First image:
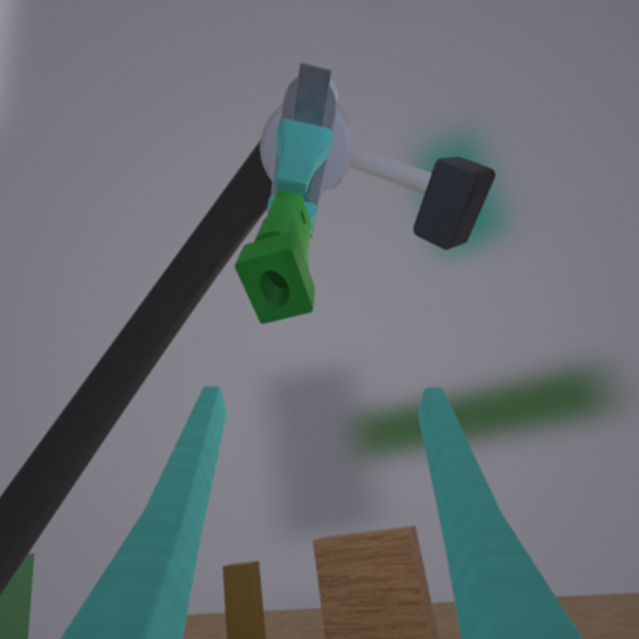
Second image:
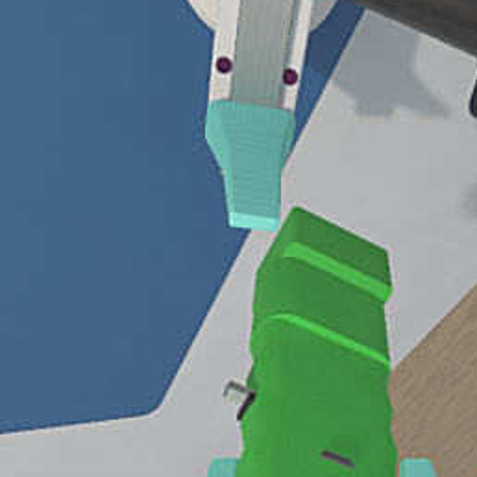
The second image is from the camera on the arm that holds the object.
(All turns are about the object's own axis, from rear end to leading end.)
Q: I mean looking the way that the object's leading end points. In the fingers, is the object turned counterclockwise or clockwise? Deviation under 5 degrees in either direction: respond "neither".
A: clockwise

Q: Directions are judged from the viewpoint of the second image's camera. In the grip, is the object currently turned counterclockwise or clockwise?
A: clockwise

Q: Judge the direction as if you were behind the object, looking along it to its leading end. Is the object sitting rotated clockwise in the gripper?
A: yes

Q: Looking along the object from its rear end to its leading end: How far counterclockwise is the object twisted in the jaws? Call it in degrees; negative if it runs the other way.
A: -29
